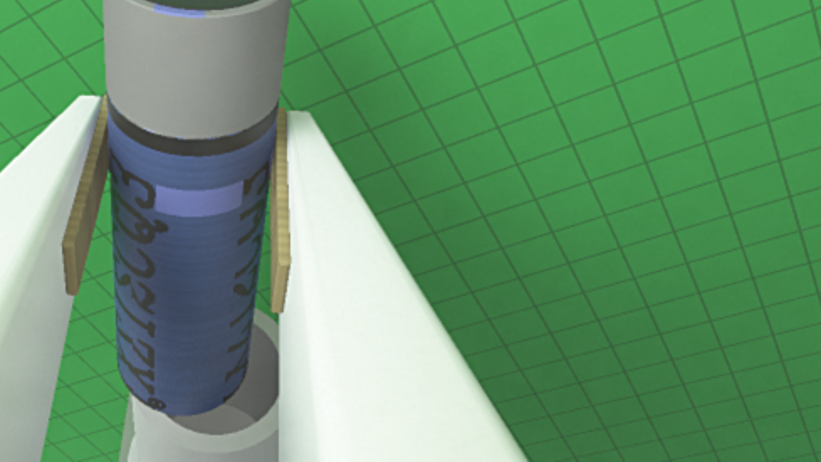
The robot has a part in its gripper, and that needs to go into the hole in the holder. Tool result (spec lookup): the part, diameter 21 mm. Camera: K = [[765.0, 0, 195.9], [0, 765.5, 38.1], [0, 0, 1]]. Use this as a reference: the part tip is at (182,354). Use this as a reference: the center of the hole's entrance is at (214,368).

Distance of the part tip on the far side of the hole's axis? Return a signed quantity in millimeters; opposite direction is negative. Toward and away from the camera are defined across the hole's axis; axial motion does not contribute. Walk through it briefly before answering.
Tip at (182,354), hole at (214,368)
Gap along the axis ≈ 1.1 mm
Pushed straight in, it lands at (182,358)
Its miss has a component of 10.3 px away from the camera
Scale that way ≈ 5.67 px/mm
Offset = 10.3 / 5.67 = 1.8 mm
Final answer: 1.8

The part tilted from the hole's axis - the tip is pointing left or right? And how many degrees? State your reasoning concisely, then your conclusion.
Tip at (182,354)
50 mm back along its center line: (192,108)
If it were straight, that would be at (176,107)
The difference has a component of 16.0 px right
At about 8.08 px/mm, that's 16.0 / 8.08 = 2.0 mm
Its back end leans asin(2.0 / 50) = 2° that way, so its tip points left
Final answer: Left, 2°

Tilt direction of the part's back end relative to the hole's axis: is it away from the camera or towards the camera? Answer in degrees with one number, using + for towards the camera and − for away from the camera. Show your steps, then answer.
Tip at (182,354)
50 mm back along its center line: (192,108)
If it were straight, that would be at (176,107)
The difference has a component of 0.5 px towards the camera
At about 5.05 px/mm, that's 0.5 / 5.05 = 0.1 mm
Its back end leans asin(0.1 / 50) = 0° that way
Final answer: 0

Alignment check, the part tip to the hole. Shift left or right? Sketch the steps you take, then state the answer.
Tip at (182,354), hole at (214,368)
Gap along the axis ≈ 1.1 mm
Pushed straight in, it lands at (182,358)
Its miss has a component of 31.7 px left
Scale that way ≈ 6.28 px/mm
Offset = 31.7 / 6.28 = 5.0 mm
Final answer: Right

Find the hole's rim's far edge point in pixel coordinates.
(213,311)

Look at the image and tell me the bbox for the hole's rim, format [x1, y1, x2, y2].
[147, 311, 282, 434]

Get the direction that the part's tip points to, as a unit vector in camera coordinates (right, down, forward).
[-0.03, 0.83, 0.55]

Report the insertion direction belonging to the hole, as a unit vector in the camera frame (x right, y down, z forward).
[0.01, 0.84, 0.55]
